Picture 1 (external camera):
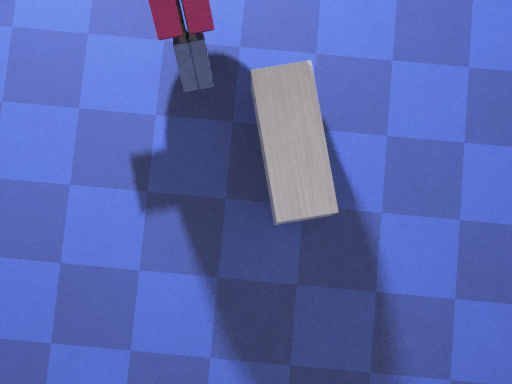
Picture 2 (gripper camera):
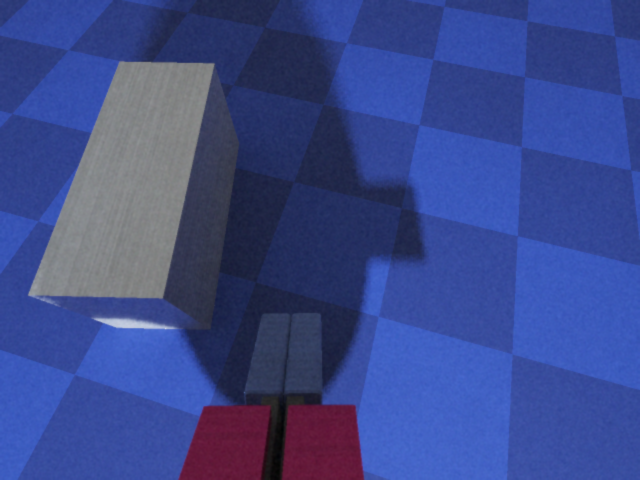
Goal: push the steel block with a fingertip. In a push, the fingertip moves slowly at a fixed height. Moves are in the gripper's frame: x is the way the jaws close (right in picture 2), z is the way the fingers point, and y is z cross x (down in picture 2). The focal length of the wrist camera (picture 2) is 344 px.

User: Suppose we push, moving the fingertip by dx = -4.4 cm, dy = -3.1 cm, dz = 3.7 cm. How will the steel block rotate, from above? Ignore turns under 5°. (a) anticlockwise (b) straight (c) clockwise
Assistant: c

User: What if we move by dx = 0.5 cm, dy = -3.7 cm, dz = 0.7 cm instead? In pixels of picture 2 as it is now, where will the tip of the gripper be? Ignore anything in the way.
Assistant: (306, 227)

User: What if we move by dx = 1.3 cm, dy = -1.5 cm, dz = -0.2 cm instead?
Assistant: (333, 308)
